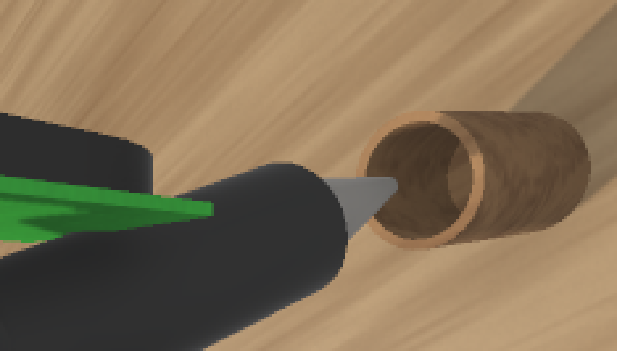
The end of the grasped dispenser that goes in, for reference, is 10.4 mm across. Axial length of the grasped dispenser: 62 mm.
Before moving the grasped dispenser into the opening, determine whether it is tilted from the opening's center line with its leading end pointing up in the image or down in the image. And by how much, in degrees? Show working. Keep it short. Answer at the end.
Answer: Leading end at (389, 185)
50 mm back along its center line: (73, 321)
If it were straight, that would be at (50, 211)
The difference has a component of 110.8 px down in the image
At about 11.9 px/mm, that's 110.8 / 11.9 = 9.3 mm
Its rear end leans asin(9.3 / 50) = 11° that way, so its leading end points up in the image
Answer: up, 11 degrees

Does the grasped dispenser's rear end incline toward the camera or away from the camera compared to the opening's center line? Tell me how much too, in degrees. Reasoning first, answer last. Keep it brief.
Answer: If it were straight, the grasped dispenser would be seen about 32° from end-on
It's seen about 32° from end-on
Its rear end leans 32 - 32 = 0°
Answer: 0 degrees

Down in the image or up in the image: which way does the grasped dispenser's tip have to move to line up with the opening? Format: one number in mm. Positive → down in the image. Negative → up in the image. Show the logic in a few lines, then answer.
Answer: Leading end at (389, 185), opening at (415, 181)
Gap along the axis ≈ 0.3 mm
Pushed straight in, it lands at (391, 185)
Its miss has a component of 2.5 px down in the image
Scale that way ≈ 8.72 px/mm
Offset = 2.5 / 8.72 = 0.3 mm
Answer: -0.3

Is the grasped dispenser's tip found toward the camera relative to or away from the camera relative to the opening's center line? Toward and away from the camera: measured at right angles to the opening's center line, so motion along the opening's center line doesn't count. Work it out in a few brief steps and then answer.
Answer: Leading end at (389, 185), opening at (415, 181)
Gap along the axis ≈ 0.3 mm
Pushed straight in, it lands at (391, 185)
Its miss has a component of 24.4 px away from the camera
Scale that way ≈ 7.99 px/mm
Offset = 24.4 / 7.99 = 3.1 mm
Answer: away

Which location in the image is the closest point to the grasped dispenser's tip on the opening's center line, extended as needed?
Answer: (414, 181)
